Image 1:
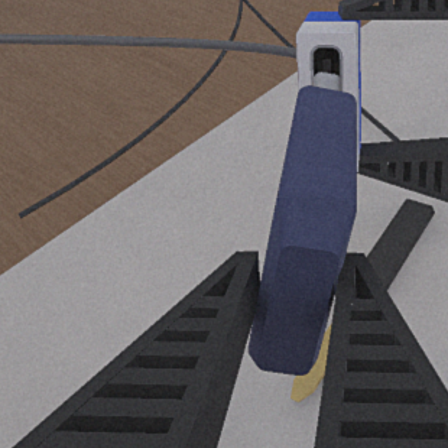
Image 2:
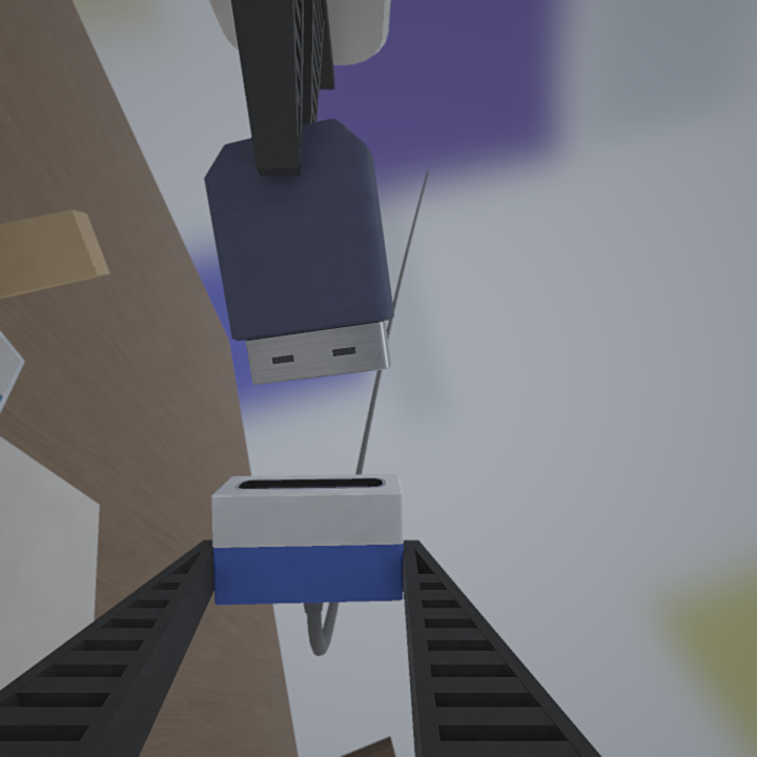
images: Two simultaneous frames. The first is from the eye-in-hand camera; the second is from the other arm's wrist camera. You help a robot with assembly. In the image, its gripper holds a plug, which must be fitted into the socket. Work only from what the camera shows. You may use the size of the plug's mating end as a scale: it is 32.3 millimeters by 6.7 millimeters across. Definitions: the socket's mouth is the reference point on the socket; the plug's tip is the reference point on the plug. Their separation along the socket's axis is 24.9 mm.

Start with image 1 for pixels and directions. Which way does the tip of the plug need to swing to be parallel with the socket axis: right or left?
right
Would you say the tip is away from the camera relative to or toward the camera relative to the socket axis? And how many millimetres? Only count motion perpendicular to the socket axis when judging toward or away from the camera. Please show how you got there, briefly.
Image 1: tip at (315, 135), socket at (327, 106)
Image 2: tip at (321, 375), socket at (311, 483)
Let g be the gap along the axis, d the offset away from image 1's camera, and s the offset to the right in image 1
s ≈ -0.8 mm
In image 1 it looks 7.1 mm out along the axis: 0.38 g + 0.93 d + 0.01 s = 7.1
In image 2 it looks 23.9 mm out along the axis: 0.96 g + 0.11 d - 0.25 s = 23.9
Solving: g = 25.0 mm, d = -2.6 mm
=> 2.6 mm toward
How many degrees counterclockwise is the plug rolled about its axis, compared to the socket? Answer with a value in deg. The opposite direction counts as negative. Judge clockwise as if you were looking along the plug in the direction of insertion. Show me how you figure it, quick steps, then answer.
Across its tip, its midline runs from (301, 132) to (330, 138)
Matched to the socket, that would run from (301, 135) to (330, 135)
So it's rolled about 13° clockwise
=> -13
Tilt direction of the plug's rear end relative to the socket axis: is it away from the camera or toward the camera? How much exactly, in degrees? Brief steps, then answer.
If it were straight, the plug would be seen about 25° from end-on
It's seen about 32° from end-on
Its rear end leans 32 - 25 = 7° away from the camera, so its tip points toward the camera
=> 7 deg away
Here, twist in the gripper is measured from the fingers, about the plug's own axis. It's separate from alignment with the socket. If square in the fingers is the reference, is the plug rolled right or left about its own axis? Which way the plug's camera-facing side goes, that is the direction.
right
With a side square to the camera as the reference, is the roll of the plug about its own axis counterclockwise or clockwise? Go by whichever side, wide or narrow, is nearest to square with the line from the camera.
clockwise
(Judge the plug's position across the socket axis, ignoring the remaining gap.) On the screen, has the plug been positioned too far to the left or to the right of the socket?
It has been positioned too far to the left.
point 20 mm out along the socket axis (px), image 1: (319, 137)
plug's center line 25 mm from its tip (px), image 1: (308, 204)
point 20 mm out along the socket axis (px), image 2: (310, 397)
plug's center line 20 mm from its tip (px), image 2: (307, 287)
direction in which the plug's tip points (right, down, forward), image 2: [0.14, 0.98, 0.11]
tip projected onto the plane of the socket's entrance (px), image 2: (322, 483)
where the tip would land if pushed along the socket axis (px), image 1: (327, 97)
